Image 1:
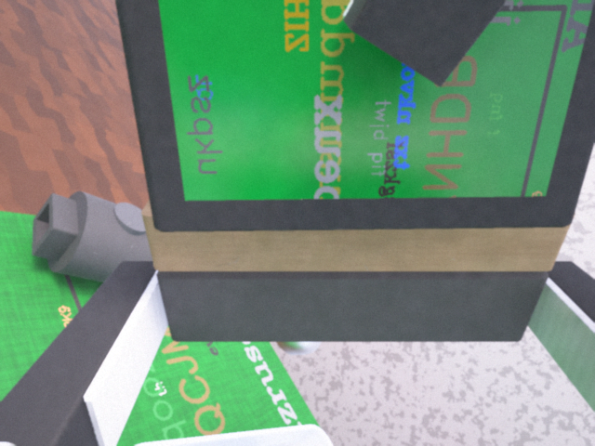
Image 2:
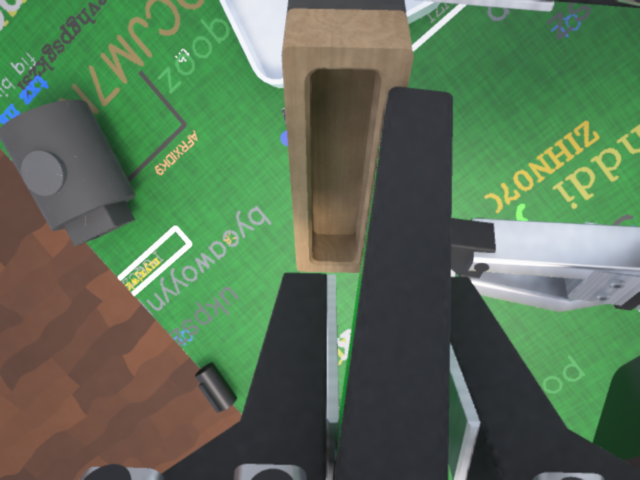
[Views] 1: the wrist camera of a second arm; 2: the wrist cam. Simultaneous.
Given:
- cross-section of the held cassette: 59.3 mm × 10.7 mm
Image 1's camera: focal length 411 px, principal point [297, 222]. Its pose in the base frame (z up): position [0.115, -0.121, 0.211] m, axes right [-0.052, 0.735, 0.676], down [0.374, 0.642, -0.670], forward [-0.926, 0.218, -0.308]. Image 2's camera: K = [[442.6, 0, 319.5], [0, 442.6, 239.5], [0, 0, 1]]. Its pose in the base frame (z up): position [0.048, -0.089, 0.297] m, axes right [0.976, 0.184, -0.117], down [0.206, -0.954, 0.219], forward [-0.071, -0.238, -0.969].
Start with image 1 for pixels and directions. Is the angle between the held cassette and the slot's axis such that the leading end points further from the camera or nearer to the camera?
Nearer
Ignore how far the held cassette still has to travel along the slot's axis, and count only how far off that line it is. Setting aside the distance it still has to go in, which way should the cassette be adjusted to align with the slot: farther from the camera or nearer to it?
Farther
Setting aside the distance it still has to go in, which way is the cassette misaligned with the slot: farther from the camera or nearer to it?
Nearer
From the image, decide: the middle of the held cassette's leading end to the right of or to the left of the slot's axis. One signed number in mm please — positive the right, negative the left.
1.4
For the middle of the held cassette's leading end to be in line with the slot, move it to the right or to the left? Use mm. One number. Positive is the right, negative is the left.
-1.4
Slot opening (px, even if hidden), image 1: [351, 185]
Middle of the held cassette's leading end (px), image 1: [357, 216]
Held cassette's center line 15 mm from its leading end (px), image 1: [363, 115]
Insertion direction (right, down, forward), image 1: [0.00, 0.84, 0.54]
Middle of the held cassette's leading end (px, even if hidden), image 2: [395, 200]
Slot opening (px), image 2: [338, 193]
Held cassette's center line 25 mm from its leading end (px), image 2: [385, 302]
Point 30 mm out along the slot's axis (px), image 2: [338, 319]
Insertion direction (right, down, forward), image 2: [0.02, -0.83, 0.56]
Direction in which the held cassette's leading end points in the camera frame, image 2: [0.17, -0.82, 0.55]
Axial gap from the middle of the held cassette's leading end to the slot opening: 1.2 mm
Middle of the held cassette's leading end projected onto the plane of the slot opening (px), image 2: [395, 195]
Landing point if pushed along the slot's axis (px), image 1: [357, 223]
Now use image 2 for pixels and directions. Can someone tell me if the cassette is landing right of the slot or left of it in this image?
It's landing right of it.
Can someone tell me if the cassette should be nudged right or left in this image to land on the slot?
It should be nudged left.
